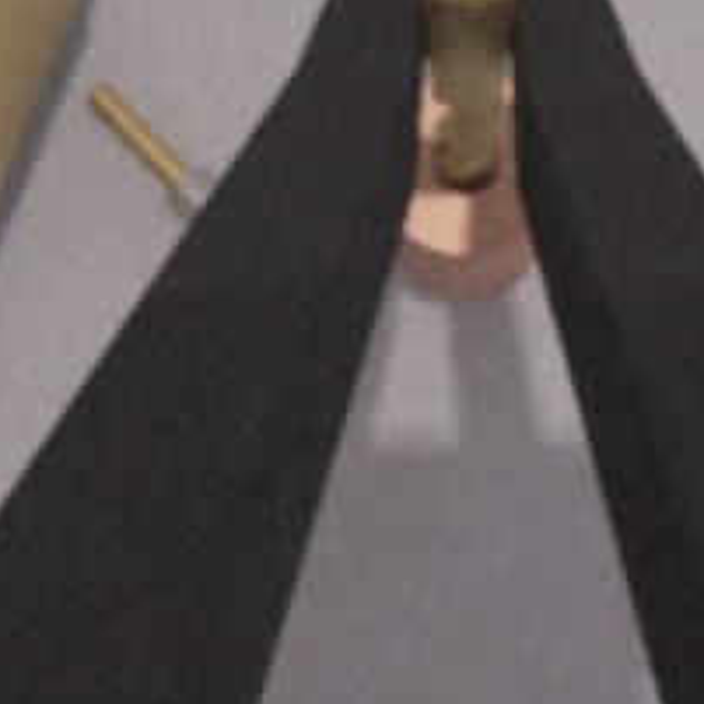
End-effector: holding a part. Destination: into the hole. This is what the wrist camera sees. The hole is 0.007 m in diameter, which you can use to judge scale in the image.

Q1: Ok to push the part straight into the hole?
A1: Yes. It's lined up and straight, so slide it straight in.
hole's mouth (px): (466, 161)
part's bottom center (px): (466, 161)
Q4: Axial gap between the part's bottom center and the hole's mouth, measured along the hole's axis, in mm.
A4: Unclear from nearly end-on: probably 0 to 13 mm. A look from the side would help.
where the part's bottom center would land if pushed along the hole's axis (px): (466, 161)
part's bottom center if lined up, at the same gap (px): (466, 161)
